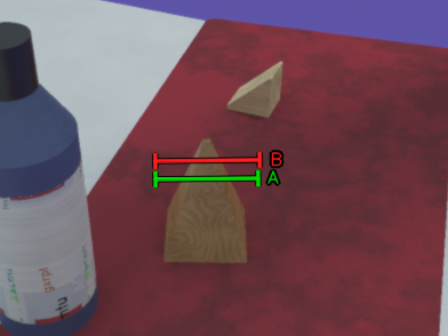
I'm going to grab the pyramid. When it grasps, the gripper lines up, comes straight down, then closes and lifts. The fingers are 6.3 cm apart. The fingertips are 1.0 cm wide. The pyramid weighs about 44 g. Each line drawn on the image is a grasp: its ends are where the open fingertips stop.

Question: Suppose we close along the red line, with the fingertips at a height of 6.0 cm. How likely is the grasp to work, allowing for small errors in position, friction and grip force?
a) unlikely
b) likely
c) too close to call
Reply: b
